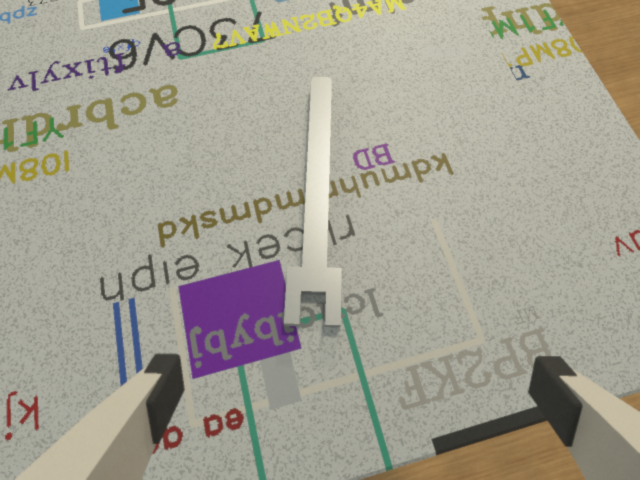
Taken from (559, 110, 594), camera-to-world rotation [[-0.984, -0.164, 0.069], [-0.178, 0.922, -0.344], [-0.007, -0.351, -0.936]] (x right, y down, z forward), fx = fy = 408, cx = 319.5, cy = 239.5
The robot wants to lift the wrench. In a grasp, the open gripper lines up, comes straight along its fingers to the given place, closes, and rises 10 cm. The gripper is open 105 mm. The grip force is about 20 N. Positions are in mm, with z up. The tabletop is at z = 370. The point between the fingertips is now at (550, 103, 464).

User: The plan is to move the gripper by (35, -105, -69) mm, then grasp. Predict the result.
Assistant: The fingers miss it, and close on air.

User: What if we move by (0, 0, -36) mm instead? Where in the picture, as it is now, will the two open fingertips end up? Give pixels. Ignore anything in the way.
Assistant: (213, 376) and (485, 378)
